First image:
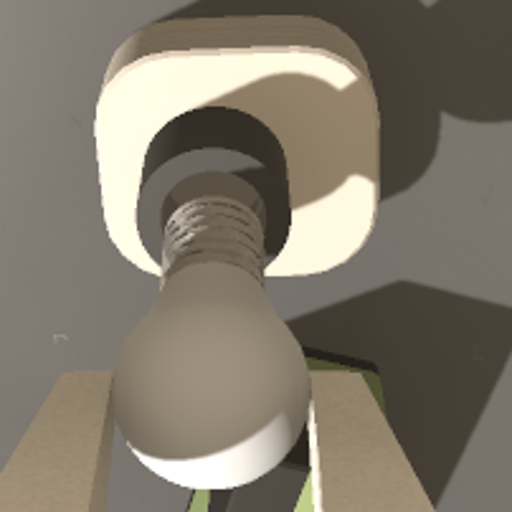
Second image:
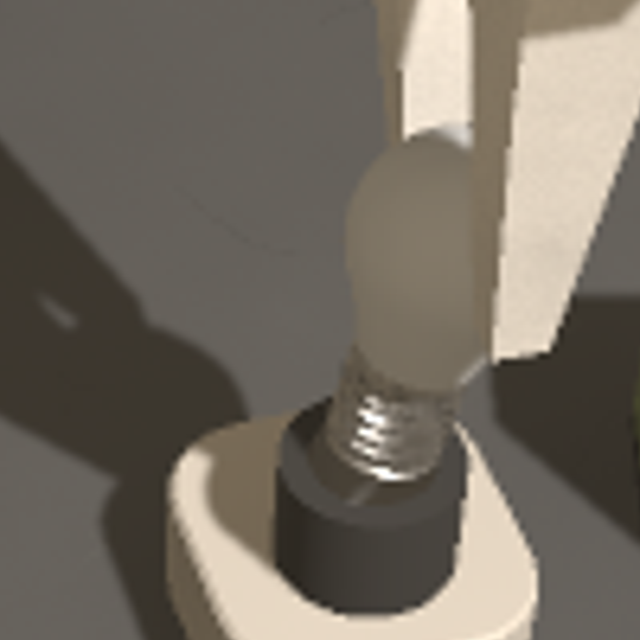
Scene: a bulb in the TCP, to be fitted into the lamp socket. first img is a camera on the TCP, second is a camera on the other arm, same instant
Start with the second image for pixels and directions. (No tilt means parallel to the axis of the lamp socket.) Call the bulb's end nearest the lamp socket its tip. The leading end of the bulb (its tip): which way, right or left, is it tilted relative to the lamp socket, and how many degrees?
Left, 11°
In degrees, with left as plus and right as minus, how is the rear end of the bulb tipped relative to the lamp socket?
-11°
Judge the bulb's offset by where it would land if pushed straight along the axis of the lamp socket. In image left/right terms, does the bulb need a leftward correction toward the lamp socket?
Yes
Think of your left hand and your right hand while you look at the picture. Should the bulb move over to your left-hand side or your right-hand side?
It should move over to the left-hand side.
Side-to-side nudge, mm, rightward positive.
-0.7 mm
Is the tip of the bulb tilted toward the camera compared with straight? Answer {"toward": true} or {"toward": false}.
{"toward": true}
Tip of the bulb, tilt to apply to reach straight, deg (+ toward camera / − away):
-5°
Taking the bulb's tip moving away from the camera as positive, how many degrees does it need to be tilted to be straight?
5°
